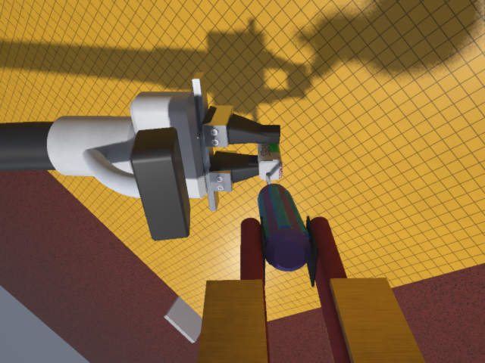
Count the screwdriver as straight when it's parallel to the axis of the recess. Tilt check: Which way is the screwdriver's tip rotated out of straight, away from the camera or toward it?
The tip is rotated 20° away from the camera.

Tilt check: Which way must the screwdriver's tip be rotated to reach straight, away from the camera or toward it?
The tip must be rotated 20° toward the camera.

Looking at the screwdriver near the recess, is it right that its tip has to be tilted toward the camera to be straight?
Yes

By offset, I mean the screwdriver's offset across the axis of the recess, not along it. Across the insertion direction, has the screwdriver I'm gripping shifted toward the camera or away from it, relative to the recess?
It has shifted away from the camera.

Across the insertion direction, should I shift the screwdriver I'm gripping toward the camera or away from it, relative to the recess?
I should shift it toward the camera.

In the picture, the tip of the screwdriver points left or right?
left
